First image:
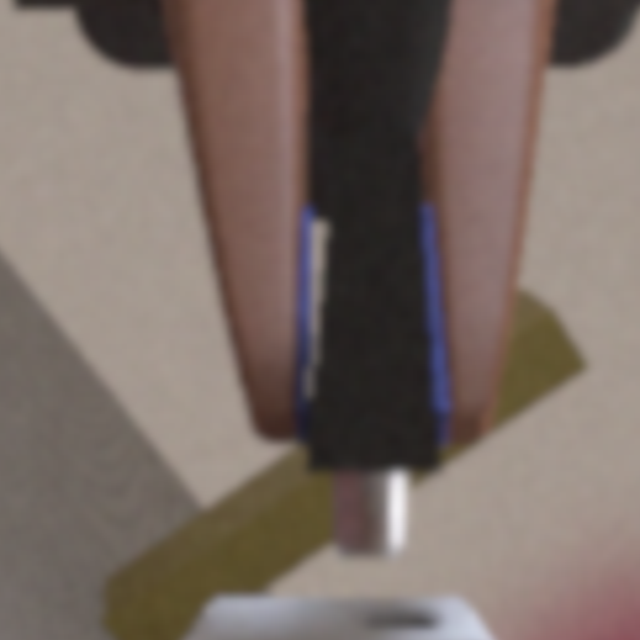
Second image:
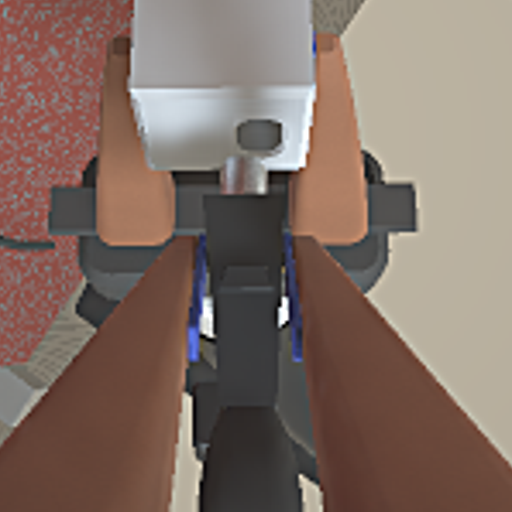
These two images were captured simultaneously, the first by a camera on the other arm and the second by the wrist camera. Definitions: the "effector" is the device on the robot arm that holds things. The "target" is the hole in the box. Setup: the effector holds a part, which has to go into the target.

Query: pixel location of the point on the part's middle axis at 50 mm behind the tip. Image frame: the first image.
(374, 110)
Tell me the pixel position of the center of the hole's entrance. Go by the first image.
(399, 618)
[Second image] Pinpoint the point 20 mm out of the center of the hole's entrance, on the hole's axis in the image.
(261, 232)
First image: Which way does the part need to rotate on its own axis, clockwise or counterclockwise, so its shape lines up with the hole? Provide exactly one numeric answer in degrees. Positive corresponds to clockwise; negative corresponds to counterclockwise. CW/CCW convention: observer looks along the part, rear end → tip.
0
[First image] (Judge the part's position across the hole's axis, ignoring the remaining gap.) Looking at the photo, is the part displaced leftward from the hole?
Yes
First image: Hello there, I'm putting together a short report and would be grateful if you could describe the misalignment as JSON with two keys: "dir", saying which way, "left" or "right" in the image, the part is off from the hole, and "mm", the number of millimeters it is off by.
{"dir": "left", "mm": 3.4}
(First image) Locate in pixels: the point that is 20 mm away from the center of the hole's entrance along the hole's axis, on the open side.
(400, 445)
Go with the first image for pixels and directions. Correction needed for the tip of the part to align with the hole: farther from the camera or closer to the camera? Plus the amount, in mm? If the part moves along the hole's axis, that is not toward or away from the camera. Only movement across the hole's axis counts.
Closer, 1.4 mm
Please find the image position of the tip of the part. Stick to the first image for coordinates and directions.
(370, 552)
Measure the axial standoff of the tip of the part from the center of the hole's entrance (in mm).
7.5 mm
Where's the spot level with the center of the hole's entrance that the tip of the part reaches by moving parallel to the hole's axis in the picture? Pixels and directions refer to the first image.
(369, 616)
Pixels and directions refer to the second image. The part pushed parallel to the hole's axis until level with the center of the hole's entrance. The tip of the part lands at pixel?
(242, 136)
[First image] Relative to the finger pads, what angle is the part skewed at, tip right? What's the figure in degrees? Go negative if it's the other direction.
-1
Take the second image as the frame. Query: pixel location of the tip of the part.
(243, 169)
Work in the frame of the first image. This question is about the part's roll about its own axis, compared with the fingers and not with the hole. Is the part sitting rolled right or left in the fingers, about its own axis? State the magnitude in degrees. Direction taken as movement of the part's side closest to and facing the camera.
0°
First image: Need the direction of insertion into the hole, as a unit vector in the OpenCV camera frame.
[0.00, 0.99, 0.12]
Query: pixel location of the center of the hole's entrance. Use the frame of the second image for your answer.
(259, 139)
